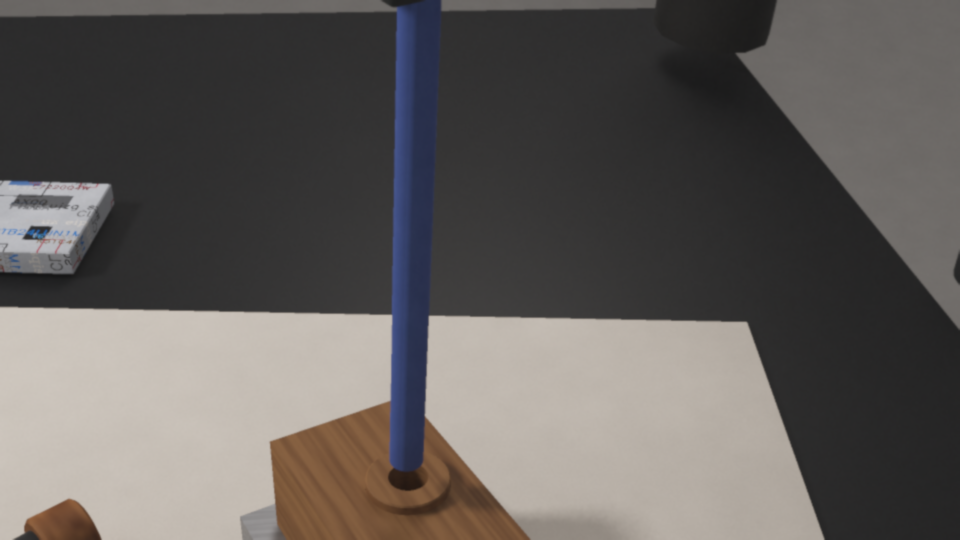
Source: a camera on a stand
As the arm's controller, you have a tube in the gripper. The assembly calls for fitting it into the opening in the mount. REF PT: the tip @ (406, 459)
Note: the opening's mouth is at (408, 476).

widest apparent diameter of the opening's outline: 40 px
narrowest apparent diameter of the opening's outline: 27 px

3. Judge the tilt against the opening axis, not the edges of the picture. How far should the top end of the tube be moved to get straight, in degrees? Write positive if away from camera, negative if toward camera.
+2°

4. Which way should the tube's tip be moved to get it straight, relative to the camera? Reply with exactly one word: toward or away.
toward
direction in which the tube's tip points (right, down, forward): [-0.05, 0.82, 0.56]
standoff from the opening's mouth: 9.7 mm
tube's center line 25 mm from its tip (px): (408, 386)

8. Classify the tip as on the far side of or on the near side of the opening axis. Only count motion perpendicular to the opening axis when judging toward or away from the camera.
near side

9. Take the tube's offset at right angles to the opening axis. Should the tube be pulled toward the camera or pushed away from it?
pushed
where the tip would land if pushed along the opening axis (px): (406, 486)

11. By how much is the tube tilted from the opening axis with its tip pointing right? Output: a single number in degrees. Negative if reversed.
-1
